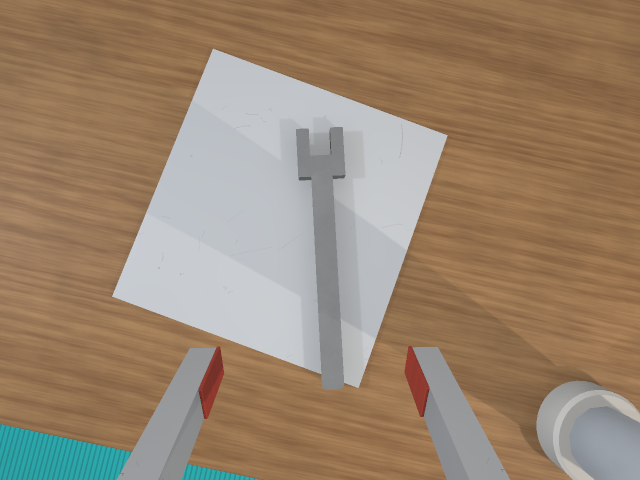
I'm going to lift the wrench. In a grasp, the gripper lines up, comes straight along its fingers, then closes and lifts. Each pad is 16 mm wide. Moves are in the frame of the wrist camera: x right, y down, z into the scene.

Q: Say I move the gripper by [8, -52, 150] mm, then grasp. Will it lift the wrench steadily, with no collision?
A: Yes.

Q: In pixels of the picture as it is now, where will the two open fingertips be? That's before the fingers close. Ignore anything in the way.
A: [282, 242] and [368, 242]
